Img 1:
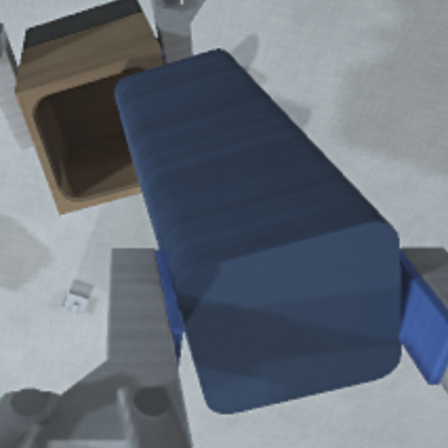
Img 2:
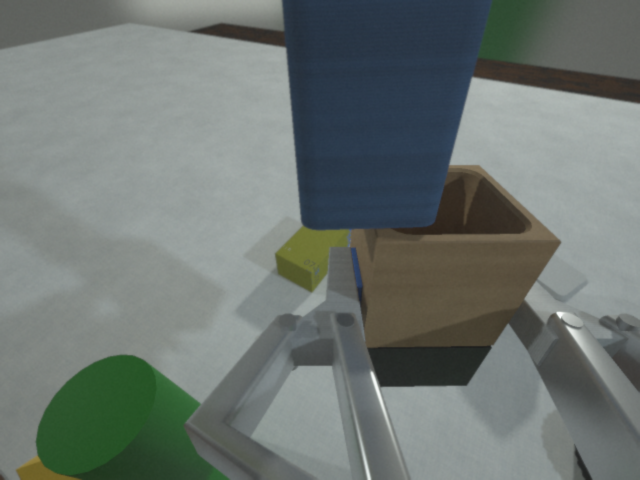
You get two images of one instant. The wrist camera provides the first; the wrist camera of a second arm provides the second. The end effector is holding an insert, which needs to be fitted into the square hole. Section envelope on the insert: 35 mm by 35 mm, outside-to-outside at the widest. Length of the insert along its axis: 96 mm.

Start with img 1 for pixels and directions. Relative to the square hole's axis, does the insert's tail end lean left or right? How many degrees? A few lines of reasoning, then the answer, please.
Leading end at (181, 118)
50 mm back along its center line: (224, 197)
If it were straight, that would be at (217, 199)
The difference has a component of 7.2 px right
At about 4.43 px/mm, that's 7.2 / 4.43 = 1.6 mm
Its tail end leans asin(1.6 / 50) = 2° that way, so its leading end points left
Final answer: right, 2°
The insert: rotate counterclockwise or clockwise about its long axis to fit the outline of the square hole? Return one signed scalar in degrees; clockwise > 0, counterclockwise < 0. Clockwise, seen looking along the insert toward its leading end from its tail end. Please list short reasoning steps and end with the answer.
Across its leading end, its midline runs from (125, 135) to (239, 100)
Matched to the square hole, that would run from (125, 135) to (239, 100)
So it's rolled about 0°
Final answer: 0
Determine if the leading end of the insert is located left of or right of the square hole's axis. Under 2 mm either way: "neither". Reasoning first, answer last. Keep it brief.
Leading end at (181, 118), square hole at (106, 138)
Gap along the axis ≈ 0.7 mm
Pushed straight in, it lands at (181, 117)
Its miss has a component of 78.0 px right
Scale that way ≈ 3.32 px/mm
Offset = 78.0 / 3.32 = 23.5 mm
Final answer: right
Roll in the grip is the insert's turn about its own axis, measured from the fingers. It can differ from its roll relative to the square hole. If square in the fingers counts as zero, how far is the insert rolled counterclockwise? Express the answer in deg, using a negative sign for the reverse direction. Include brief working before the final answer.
Across its leading end, its midline runs from (125, 135) to (239, 100)
Square in the fingers, that would run from (123, 119) to (239, 116)
So it's rolled about 17° counterclockwise
Final answer: 17
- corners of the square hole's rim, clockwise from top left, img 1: (30, 101), (151, 64), (176, 173), (66, 203)
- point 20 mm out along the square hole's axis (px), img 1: (110, 167)
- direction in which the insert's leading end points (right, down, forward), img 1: [-0.04, -0.53, 0.85]
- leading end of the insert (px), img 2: (361, 193)
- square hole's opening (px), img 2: (439, 195)
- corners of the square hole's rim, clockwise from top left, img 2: (369, 169), (473, 169), (537, 231), (391, 232)
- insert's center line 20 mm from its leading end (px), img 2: (365, 124)
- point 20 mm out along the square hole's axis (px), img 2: (459, 126)
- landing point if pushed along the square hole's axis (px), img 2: (361, 196)
